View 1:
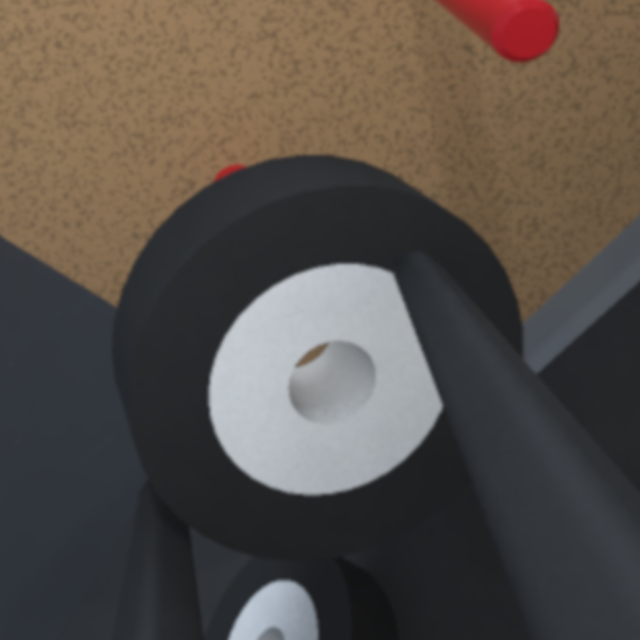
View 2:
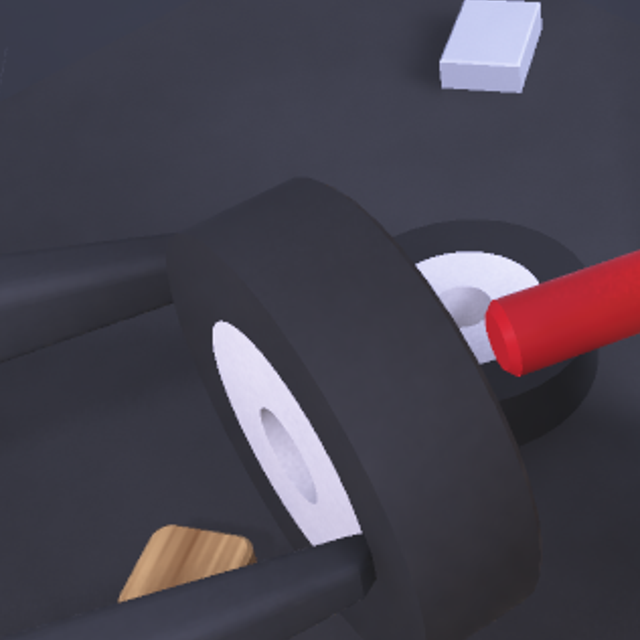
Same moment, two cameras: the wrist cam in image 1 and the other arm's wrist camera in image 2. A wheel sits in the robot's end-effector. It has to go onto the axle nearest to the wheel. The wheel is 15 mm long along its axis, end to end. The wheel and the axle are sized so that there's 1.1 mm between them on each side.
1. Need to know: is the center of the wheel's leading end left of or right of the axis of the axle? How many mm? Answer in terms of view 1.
2.3 mm right
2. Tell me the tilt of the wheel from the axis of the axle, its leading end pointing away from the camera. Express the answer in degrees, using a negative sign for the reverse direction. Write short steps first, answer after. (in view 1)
Leading end at (294, 330)
10 mm back along its center line: (319, 364)
If it were straight, that would be at (308, 375)
The difference has a component of 6.6 px closer to the camera
At about 6.06 px/mm, that's 6.6 / 6.06 = 1.1 mm
Its tail end leans asin(1.1 / 10) = 6° that way, so its leading end points farther from the camera
Final answer: 6
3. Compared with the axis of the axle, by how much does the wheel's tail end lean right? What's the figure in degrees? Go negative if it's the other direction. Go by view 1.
10
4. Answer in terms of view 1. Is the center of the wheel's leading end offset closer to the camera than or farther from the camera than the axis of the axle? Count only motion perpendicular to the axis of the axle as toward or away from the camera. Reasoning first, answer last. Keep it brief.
View 1: leading end at (294, 330), axle at (270, 306)
View 2: leading end at (403, 390), axle at (496, 341)
Let g be the gap along the axis, d the offset away from view 1's camera, and s the offset to the right in view 1
s ≈ 2.3 mm
In view 1 it looks 4.1 mm out along the axis: 0.58 g + 0.81 d - 0.01 s = 4.1
In view 2 it looks 11.6 mm out along the axis: 0.97 g + 0.24 d - 0.03 s = 11.6
Solving: g = 13.1 mm, d = -4.3 mm
Final answer: closer
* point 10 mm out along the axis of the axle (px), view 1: (281, 345)
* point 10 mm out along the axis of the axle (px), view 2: (417, 369)
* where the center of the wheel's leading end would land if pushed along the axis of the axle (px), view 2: (510, 352)
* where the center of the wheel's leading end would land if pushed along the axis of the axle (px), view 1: (278, 280)
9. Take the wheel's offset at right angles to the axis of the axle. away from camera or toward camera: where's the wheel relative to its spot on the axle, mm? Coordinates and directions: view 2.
toward camera, 4.5 mm
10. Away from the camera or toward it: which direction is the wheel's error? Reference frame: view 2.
Toward the camera.
